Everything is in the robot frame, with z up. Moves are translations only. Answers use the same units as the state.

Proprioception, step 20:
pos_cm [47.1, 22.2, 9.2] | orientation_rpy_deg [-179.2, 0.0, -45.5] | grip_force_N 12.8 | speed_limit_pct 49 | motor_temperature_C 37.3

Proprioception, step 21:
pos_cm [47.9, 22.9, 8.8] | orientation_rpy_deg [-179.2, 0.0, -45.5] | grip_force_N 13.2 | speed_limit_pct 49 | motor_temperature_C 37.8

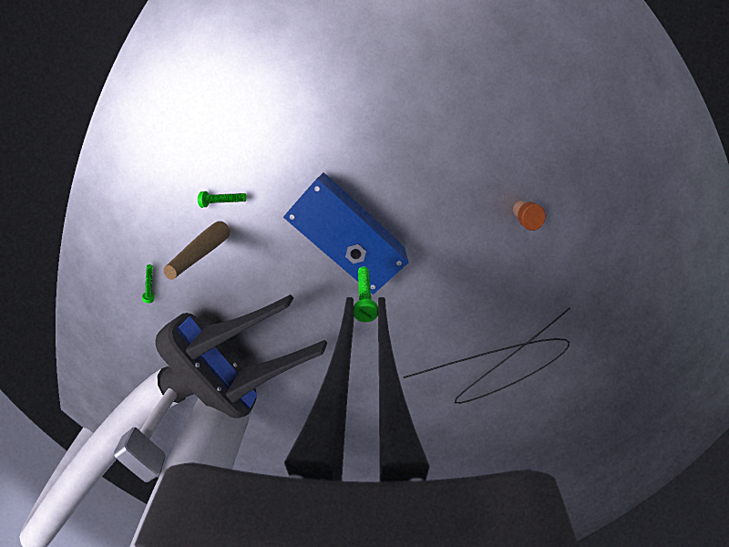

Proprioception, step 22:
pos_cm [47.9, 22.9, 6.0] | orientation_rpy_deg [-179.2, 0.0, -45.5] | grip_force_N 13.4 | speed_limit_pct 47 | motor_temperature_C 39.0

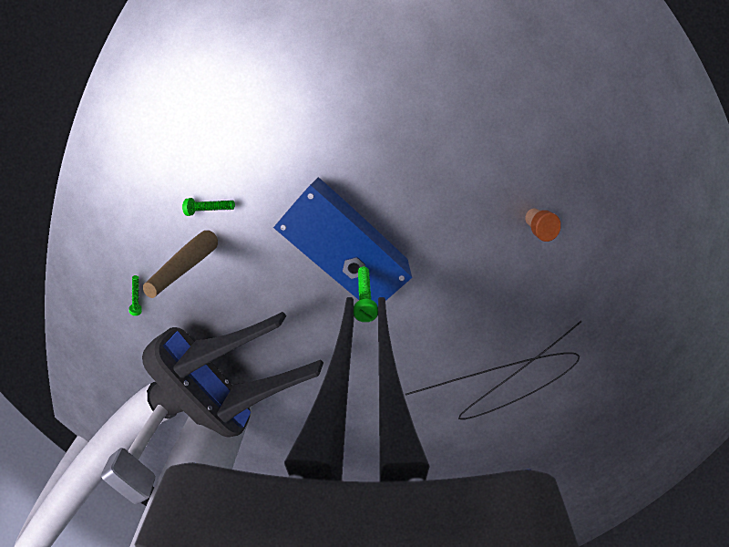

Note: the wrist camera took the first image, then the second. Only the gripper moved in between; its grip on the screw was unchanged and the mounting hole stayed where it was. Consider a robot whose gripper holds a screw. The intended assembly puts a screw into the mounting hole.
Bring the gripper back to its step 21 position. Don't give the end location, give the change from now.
[0.0, 0.0, 2.8]

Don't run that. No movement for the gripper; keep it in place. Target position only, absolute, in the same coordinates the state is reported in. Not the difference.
[47.9, 22.9, 6.0]
